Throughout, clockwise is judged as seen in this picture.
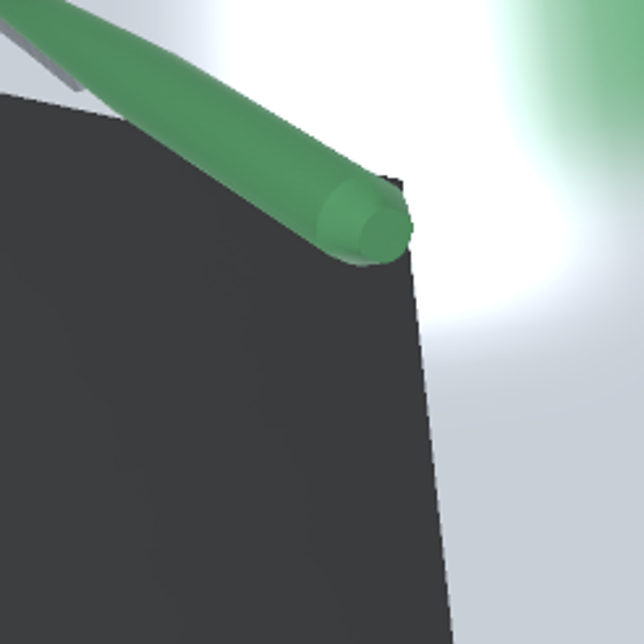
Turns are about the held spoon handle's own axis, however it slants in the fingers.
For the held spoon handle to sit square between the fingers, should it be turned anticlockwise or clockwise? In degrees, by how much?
30° clockwise
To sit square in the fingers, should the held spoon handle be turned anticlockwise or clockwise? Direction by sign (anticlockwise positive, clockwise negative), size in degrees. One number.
-30
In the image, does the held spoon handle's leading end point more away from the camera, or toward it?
toward
